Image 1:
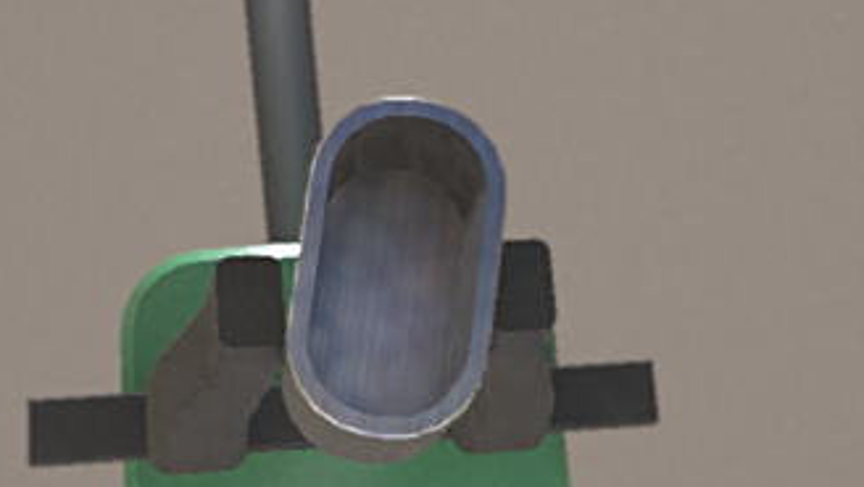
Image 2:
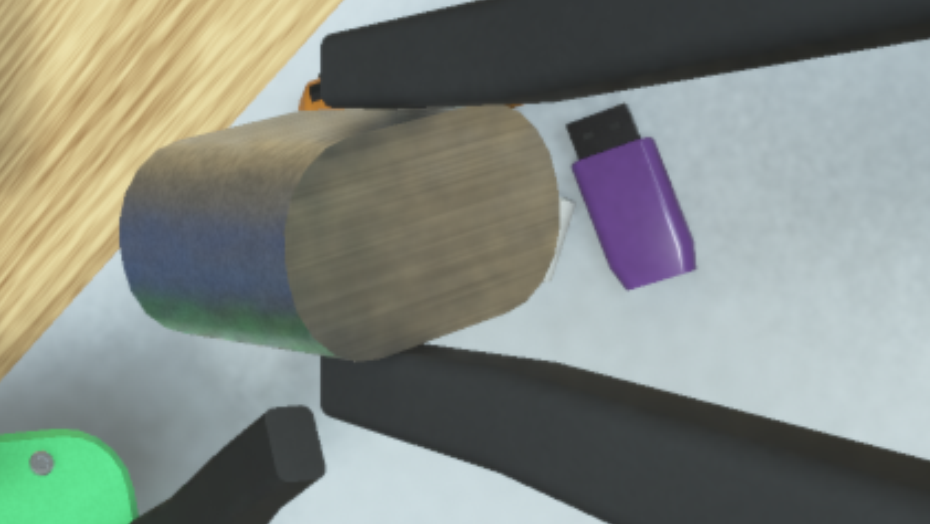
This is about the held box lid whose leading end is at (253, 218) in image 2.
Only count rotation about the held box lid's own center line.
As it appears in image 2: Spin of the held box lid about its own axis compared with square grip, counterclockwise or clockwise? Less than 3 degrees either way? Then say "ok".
Counterclockwise
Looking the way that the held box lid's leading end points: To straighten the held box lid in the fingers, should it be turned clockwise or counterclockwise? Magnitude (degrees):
Clockwise, 11.5 degrees
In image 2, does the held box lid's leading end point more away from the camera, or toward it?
Away
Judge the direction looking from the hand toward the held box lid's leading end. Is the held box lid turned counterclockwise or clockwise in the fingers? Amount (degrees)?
Counterclockwise, 11.5 degrees
